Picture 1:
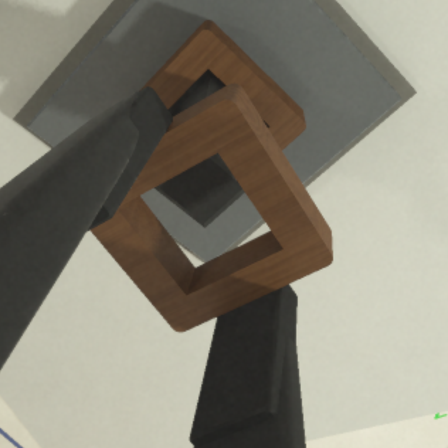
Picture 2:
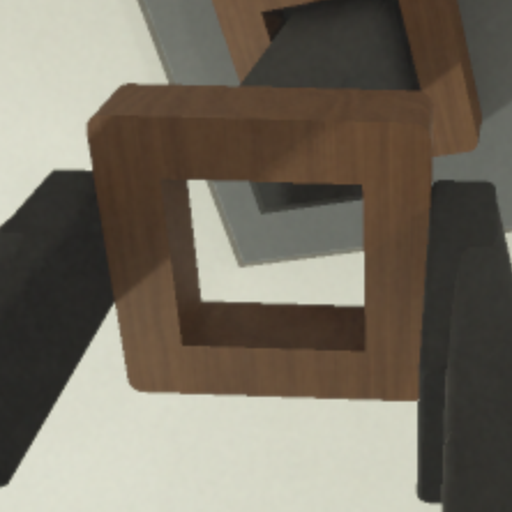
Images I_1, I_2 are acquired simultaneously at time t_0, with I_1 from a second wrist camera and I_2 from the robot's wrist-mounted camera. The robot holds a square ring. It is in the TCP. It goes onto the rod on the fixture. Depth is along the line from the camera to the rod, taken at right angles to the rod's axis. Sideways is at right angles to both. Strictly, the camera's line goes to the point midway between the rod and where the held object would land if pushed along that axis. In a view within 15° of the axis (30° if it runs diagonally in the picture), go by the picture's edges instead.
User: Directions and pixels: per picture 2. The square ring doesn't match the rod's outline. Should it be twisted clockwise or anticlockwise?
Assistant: anticlockwise
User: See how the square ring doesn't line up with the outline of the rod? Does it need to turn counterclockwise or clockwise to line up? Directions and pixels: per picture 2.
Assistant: counterclockwise
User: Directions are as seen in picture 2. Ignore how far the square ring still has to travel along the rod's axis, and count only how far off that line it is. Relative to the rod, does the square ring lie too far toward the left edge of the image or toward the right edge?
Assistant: It lies too far toward the right edge.
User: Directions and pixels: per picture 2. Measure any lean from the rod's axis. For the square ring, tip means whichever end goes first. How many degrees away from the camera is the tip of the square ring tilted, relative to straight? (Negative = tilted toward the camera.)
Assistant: 5°
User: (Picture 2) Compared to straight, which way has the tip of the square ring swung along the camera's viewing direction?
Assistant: Away from the camera
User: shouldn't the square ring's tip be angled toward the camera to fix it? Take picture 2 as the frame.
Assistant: yes
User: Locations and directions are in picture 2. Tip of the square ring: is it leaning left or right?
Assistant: Left.
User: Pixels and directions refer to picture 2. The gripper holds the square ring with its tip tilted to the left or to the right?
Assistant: The tip is tilted to the left.
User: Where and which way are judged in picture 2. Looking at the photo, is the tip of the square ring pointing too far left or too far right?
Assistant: It's pointing too far left.
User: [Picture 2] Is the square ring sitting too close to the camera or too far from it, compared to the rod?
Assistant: Too far
